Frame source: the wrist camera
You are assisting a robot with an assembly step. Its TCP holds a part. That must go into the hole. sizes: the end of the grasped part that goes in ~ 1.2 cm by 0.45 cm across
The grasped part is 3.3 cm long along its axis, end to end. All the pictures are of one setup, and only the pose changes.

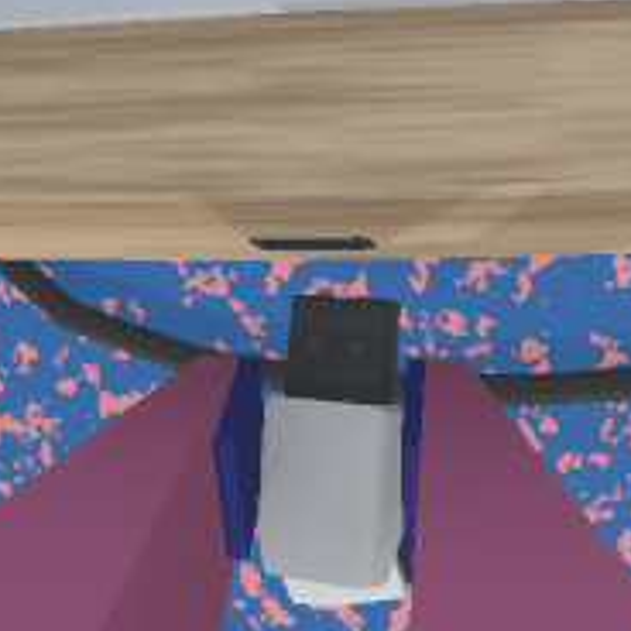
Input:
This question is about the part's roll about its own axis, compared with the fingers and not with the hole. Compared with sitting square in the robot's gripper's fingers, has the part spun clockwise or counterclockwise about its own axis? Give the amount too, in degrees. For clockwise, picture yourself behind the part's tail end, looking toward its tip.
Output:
19° counterclockwise
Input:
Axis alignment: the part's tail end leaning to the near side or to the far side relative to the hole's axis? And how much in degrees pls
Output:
5° to the far side
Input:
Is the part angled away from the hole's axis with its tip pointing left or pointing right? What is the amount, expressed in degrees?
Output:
3° right

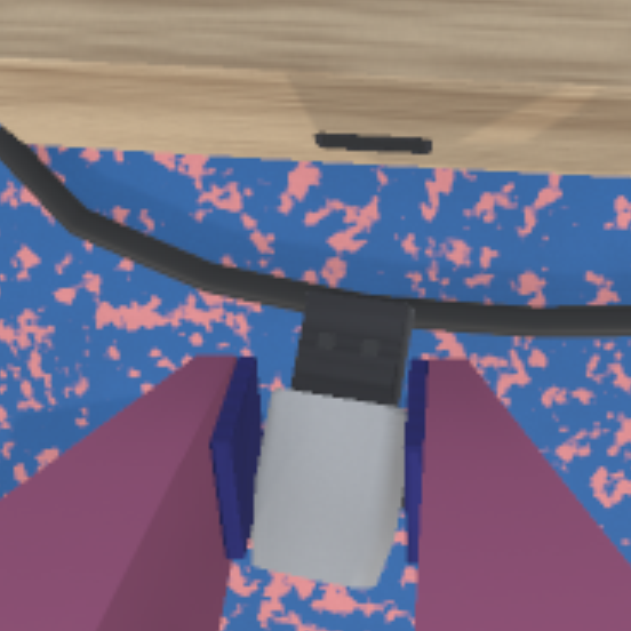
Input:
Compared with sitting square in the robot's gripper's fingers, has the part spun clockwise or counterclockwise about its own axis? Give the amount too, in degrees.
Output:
11° counterclockwise
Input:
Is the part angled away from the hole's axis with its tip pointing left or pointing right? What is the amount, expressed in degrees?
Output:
6° right

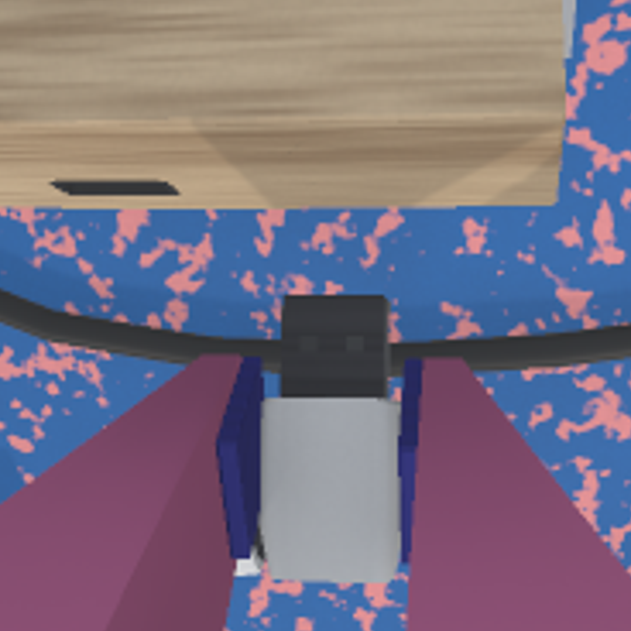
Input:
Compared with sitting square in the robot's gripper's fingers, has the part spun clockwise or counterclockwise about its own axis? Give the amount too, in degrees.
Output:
5° counterclockwise
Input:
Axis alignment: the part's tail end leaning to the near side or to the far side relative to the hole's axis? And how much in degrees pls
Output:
0°
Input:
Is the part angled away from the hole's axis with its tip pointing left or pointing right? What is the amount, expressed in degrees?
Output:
0°

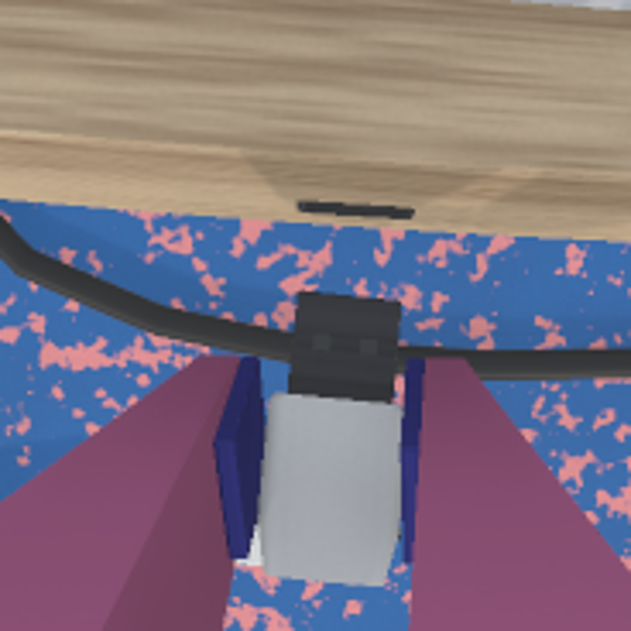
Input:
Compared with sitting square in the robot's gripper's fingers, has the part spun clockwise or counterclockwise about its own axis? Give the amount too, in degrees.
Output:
7° clockwise
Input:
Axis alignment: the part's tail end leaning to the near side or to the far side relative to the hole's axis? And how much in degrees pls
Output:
1° to the far side
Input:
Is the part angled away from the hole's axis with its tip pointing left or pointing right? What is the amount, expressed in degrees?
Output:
2° right

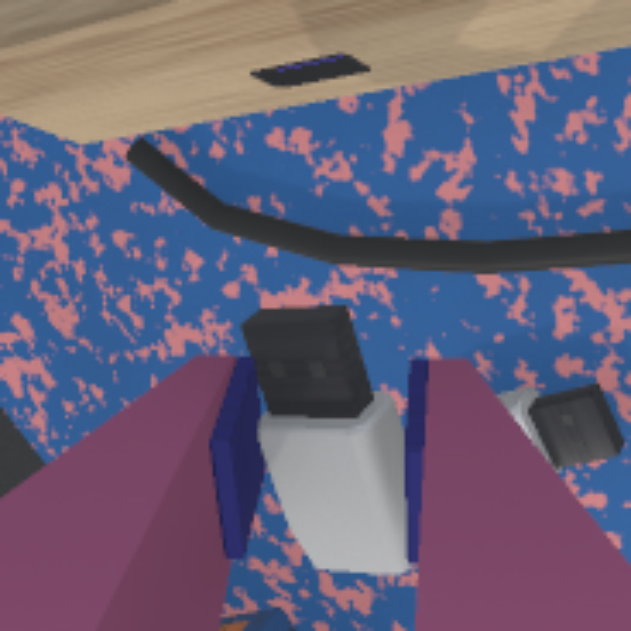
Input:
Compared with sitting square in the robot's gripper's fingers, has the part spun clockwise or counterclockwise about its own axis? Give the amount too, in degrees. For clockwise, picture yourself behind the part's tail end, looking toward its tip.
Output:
23° counterclockwise
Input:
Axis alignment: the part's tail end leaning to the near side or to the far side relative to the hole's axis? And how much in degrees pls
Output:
28° to the far side
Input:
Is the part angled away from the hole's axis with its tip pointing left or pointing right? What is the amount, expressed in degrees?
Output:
17° left

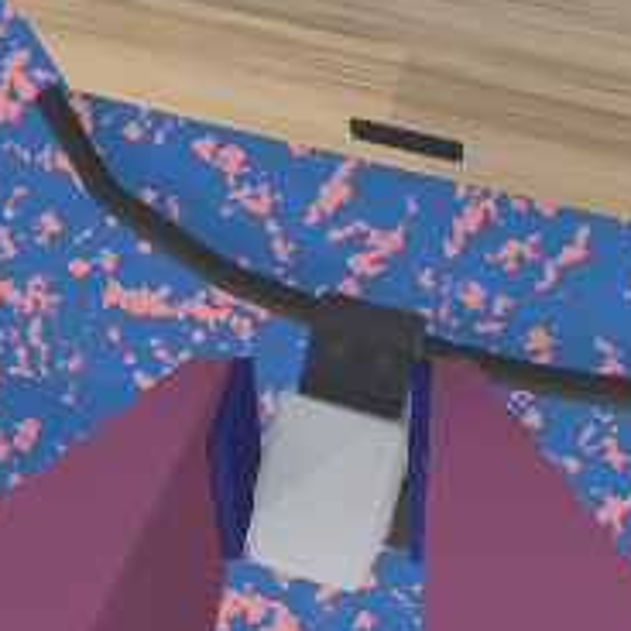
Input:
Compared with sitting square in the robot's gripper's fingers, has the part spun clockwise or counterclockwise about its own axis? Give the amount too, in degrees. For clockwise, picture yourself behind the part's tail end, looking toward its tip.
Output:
4° counterclockwise
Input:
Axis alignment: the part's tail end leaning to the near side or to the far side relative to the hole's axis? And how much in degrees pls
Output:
20° to the far side

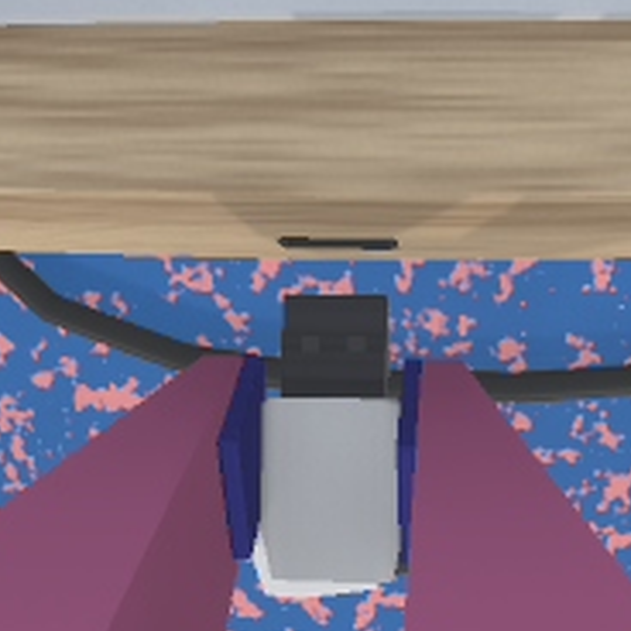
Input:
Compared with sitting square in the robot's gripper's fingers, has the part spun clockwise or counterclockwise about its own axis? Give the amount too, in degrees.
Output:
0°
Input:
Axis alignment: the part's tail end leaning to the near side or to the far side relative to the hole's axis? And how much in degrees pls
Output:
0°
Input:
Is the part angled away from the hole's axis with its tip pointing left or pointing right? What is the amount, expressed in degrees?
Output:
0°

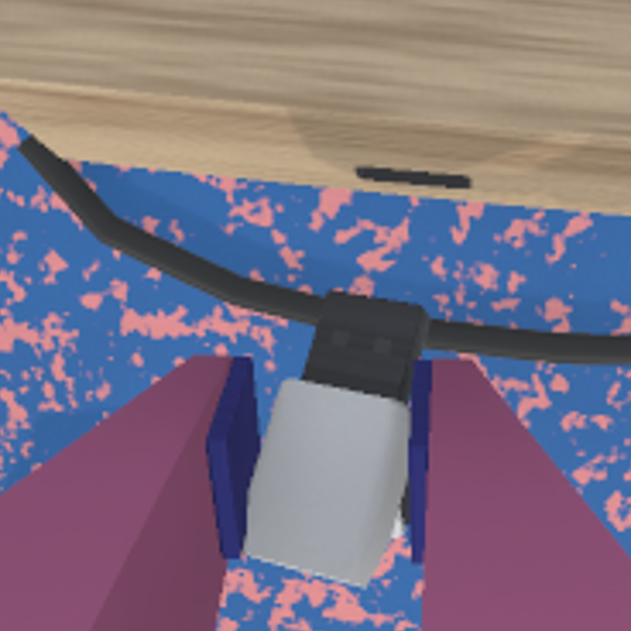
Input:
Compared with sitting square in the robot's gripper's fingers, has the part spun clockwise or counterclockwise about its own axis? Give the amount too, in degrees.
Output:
13° counterclockwise
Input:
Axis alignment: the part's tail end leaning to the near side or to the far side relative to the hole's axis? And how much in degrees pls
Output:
9° to the near side
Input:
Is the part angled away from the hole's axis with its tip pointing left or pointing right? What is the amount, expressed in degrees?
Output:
9° right
